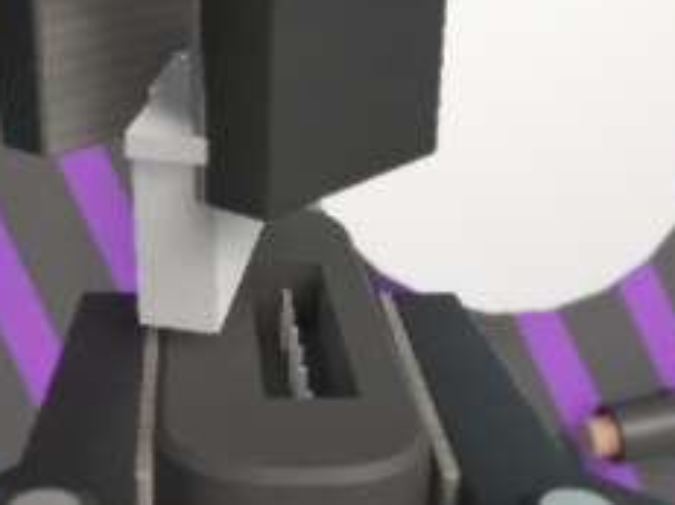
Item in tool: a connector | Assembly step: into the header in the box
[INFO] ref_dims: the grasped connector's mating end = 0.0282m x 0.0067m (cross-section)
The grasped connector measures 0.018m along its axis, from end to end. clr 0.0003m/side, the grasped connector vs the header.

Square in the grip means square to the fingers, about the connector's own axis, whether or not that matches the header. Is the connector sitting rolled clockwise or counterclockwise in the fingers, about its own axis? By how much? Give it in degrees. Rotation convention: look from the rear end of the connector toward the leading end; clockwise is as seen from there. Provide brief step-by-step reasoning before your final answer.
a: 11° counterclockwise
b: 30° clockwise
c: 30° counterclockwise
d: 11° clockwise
Across its leading end, its midline runs from x=183, y=243 to x=253, y=251
Square in the fingers, that would run from x=192, y=235 to x=244, y=260
So it's rolled about 30° counterclockwise
Answer: c

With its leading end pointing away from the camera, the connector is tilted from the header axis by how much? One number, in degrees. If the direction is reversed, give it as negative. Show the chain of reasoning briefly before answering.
Leading end at x=218, y=247
10 mm back along its center line: x=216, y=151
If it were straight, that would be at x=218, y=144
The difference has a component of 5.1 px toward the camera
At about 2.83 px/mm, that's 5.1 / 2.83 = 1.8 mm
Its rear end leans asin(1.8 / 10) = 10° that way, so its leading end points away from the camera
Answer: 10

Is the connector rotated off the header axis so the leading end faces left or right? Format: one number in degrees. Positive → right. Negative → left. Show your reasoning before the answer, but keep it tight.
Leading end at x=218, y=247
10 mm back along its center line: x=216, y=151
If it were straight, that would be at x=218, y=144
The difference has a component of 1.5 px left
At about 10.92 px/mm, that's 1.5 / 10.92 = 0.1 mm
Its rear end leans asin(0.1 / 10) = 1° that way, so its leading end points right
Answer: 1

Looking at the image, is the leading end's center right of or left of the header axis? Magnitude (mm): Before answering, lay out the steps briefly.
Leading end at x=218, y=247, header at x=296, y=321
Gap along the axis ≈ 3.7 mm
Pushed straight in, it lands at x=218, y=285
Its miss has a component of 78.3 px left
Scale that way ≈ 11.03 px/mm
Offset = 78.3 / 11.03 = 7.1 mm
Answer: Left, 7.1 mm

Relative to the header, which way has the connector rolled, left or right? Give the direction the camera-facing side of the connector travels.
Left

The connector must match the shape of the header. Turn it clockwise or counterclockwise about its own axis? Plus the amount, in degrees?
Counterclockwise, 15°

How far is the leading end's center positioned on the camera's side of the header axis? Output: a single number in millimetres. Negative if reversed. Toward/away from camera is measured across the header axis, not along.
-8.1

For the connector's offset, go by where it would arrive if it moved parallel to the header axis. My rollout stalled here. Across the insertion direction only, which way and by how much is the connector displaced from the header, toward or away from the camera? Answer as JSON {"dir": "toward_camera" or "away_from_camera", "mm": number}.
{"dir": "away_from_camera", "mm": 8.1}
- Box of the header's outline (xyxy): [246, 263, 361, 398]
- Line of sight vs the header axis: 67°
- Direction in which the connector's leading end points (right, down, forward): [0.02, 0.94, 0.35]
